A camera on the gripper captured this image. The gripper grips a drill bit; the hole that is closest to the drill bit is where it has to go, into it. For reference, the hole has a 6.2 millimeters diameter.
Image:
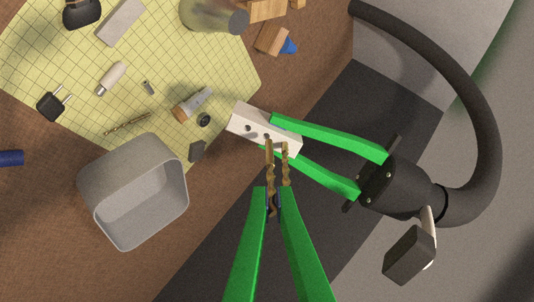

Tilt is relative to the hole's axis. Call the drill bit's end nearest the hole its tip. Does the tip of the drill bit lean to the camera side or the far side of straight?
It leans to the camera side, by 3°.
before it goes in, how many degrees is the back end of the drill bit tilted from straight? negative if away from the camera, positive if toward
-3°
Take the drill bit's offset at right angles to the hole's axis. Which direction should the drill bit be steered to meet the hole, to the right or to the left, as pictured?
It should be steered to the left.
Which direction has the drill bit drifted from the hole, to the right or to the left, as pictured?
It has drifted to the right.
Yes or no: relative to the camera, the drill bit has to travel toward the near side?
No
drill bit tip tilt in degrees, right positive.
-3
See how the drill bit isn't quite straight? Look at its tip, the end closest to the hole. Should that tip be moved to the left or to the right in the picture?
Right
